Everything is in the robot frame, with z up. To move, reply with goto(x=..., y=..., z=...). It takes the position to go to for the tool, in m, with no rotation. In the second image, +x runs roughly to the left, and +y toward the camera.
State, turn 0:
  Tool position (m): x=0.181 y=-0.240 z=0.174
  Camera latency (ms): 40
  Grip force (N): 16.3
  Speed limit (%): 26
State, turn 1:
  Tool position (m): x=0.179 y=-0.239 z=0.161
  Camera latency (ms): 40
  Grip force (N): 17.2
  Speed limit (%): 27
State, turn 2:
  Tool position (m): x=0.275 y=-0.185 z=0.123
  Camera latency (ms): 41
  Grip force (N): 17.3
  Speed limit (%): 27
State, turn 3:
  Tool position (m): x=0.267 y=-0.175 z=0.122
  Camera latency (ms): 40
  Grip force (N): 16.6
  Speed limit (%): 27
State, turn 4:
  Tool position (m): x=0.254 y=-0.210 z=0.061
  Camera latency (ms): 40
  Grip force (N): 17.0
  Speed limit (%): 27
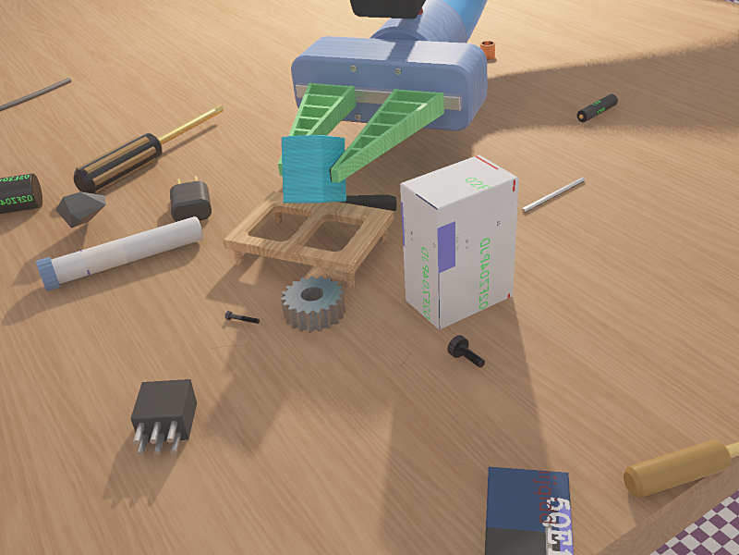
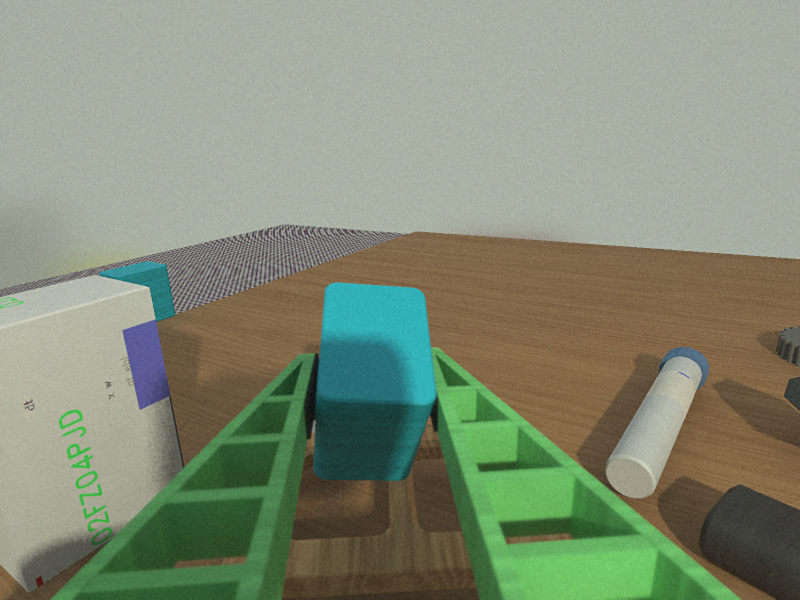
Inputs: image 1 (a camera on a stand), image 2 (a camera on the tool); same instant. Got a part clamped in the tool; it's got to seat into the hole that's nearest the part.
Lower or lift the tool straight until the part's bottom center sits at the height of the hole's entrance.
goto(x=0.254, y=-0.210, z=0.040)
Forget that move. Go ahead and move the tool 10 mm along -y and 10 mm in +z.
goto(x=0.254, y=-0.220, z=0.071)
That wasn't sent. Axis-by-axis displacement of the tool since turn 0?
x=0.073 y=0.030 z=-0.113
